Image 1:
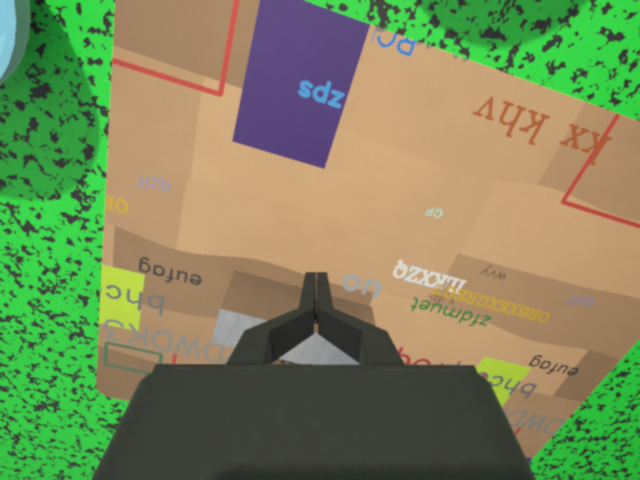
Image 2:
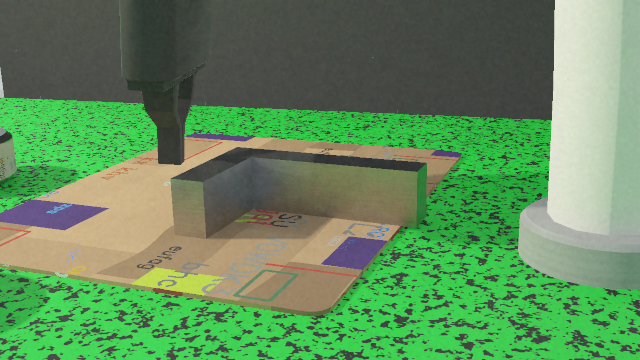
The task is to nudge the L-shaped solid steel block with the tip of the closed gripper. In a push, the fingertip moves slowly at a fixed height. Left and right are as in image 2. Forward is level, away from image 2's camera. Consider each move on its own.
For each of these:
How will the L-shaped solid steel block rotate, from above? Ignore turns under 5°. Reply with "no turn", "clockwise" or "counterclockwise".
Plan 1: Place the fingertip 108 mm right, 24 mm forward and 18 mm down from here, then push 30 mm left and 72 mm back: clockwise
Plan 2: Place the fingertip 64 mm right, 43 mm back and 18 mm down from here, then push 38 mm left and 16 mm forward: clockwise
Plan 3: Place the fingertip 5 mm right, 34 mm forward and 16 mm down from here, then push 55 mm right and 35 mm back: no turn
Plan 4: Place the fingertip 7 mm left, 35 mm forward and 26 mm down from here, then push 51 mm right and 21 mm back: no turn
